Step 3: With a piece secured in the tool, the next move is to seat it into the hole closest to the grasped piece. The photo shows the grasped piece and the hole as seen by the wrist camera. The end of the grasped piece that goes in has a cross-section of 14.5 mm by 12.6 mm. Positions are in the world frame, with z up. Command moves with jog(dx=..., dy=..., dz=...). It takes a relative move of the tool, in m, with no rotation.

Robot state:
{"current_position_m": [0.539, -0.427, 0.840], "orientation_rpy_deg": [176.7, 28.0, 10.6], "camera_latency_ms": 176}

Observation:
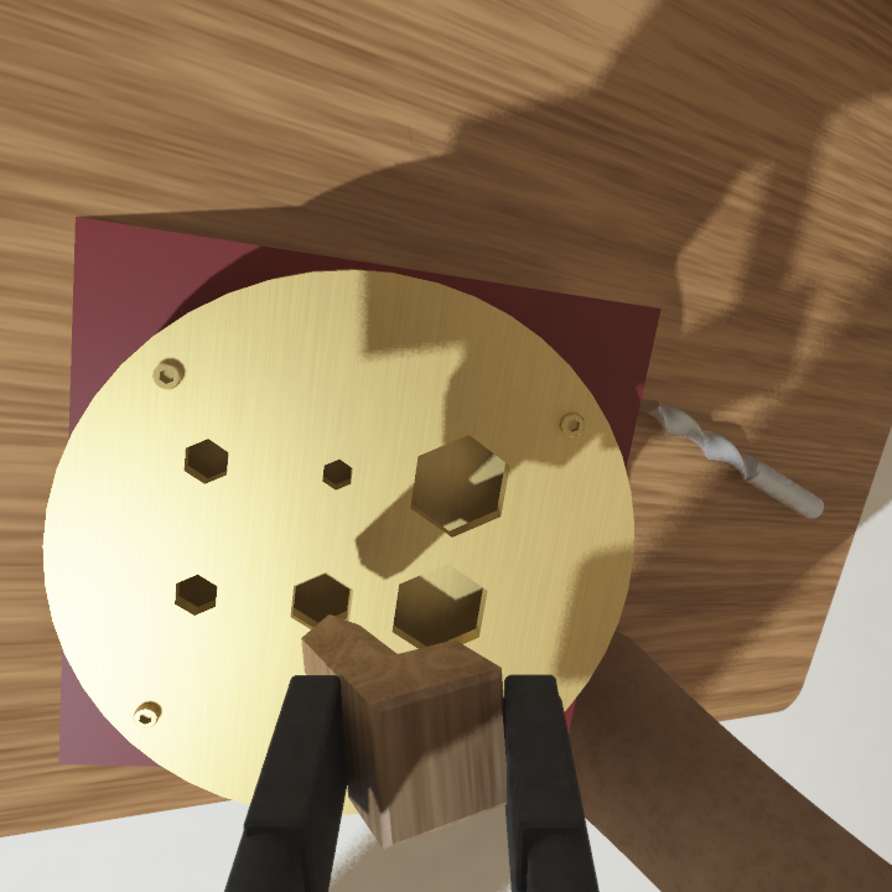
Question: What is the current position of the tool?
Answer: [0.539, -0.427, 0.840]
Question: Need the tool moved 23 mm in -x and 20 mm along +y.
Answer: jog(dx=-0.023, dy=0.020, dz=0.000)
